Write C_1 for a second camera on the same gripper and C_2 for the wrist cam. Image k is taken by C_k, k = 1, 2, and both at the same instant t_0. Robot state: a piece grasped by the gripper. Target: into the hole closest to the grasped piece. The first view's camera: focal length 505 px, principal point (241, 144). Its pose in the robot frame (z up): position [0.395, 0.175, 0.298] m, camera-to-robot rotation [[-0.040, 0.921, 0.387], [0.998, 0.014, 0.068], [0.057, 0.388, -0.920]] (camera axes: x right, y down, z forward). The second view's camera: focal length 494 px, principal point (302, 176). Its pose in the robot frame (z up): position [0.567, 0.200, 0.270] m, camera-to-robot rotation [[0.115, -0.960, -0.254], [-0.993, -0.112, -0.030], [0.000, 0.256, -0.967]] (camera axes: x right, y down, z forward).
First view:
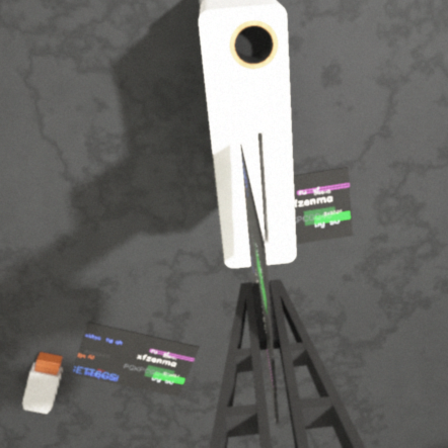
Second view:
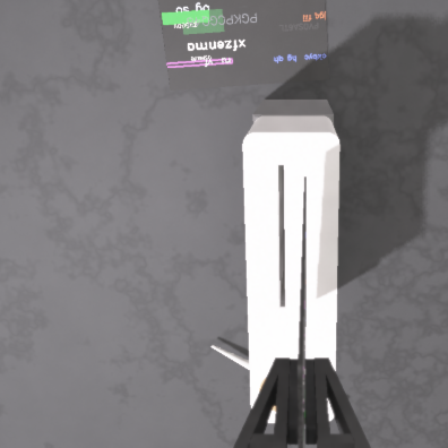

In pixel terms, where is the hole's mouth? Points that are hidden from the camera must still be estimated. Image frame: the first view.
(263, 191)
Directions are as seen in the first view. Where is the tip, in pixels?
(246, 204)
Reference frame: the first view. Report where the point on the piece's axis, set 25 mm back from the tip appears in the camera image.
(251, 232)
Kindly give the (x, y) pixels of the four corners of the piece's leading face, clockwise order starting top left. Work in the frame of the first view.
(240, 146), (242, 146), (251, 258), (249, 258)
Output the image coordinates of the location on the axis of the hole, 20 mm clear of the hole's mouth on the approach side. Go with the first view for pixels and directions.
(268, 214)
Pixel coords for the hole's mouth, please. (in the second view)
(281, 239)
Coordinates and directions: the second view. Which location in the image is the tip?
(305, 250)
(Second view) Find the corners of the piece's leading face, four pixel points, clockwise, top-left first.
(304, 180), (306, 180), (306, 313), (303, 313)
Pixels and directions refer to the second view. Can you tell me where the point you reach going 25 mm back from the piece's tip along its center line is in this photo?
(304, 292)
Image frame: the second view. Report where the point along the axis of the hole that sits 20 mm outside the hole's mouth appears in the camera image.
(279, 262)
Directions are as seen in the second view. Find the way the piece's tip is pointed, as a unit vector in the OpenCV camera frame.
[0.02, -0.35, 0.94]
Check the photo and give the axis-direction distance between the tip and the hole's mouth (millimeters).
10.3
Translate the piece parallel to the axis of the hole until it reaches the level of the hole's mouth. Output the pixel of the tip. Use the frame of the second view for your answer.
(305, 239)
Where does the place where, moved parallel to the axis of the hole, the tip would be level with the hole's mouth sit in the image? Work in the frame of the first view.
(244, 193)
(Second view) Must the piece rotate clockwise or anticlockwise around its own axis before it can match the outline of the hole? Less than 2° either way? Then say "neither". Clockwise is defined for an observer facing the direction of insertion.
neither
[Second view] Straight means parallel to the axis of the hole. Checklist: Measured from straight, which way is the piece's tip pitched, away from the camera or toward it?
The tip is pitched 5.7° toward the camera.
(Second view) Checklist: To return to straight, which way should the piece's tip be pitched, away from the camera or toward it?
The tip should be pitched 5.7° away from the camera.
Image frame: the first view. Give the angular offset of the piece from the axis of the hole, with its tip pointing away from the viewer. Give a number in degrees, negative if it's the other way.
+5.5
